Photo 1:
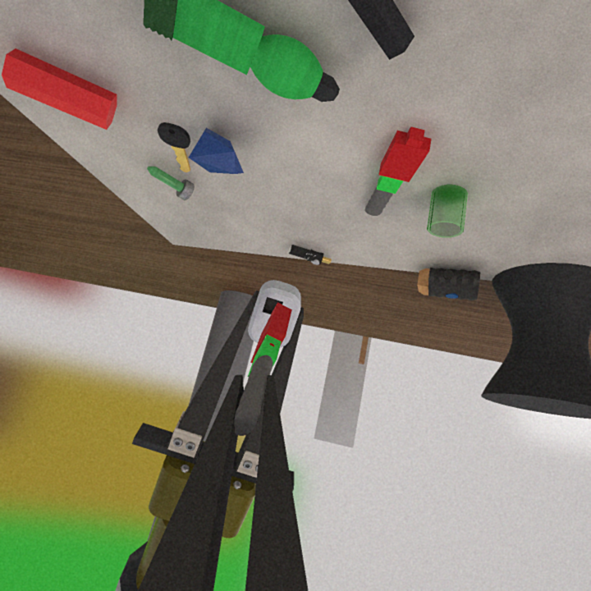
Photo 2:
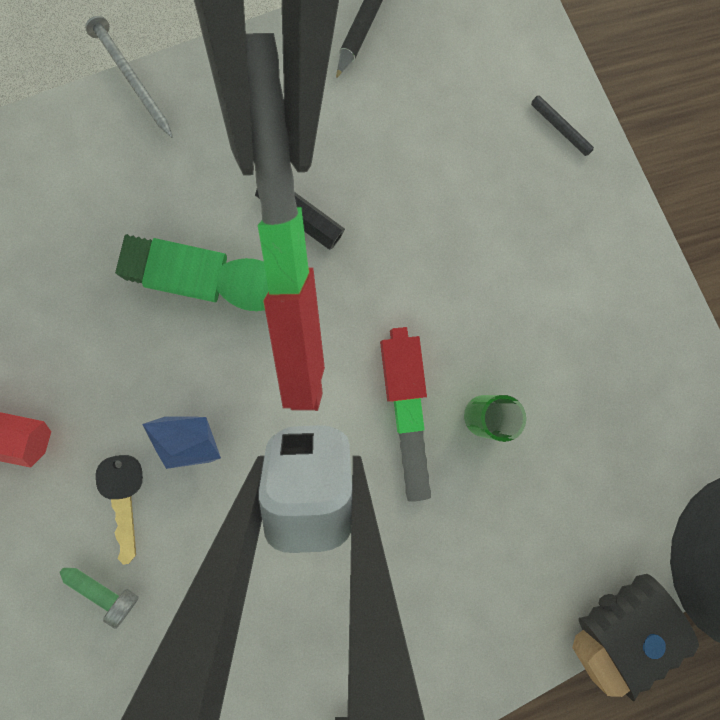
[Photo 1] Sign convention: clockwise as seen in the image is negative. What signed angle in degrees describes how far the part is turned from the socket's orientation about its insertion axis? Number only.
-9
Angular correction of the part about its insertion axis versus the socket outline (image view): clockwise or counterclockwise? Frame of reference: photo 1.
counterclockwise
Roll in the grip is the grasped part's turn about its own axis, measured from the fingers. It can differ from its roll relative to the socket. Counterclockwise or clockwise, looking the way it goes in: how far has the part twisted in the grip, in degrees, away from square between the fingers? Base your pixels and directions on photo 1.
clockwise, 26 degrees
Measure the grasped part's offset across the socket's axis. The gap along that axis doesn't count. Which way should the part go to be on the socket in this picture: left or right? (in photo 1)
left
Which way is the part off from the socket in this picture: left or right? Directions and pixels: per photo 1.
right
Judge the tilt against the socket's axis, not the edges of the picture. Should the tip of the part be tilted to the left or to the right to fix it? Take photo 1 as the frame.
The tip should be tilted to the left.
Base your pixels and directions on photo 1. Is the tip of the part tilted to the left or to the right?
The tip is tilted to the right.
